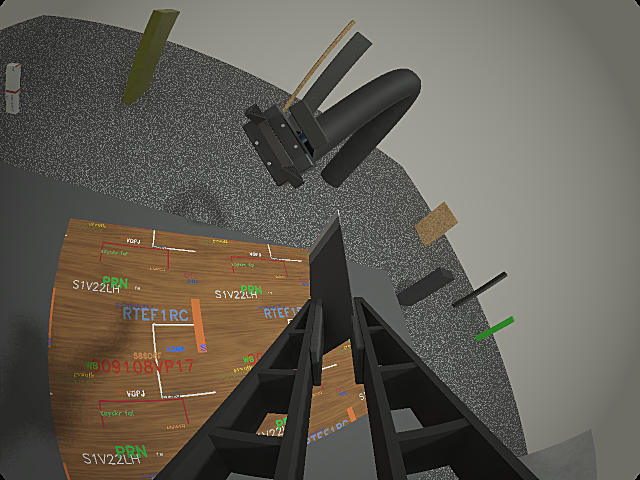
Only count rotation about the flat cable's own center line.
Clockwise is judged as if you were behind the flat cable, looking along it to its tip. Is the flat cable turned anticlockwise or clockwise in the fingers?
clockwise
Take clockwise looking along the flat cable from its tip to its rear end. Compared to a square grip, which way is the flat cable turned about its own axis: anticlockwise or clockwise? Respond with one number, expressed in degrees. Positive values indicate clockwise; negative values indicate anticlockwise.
-32
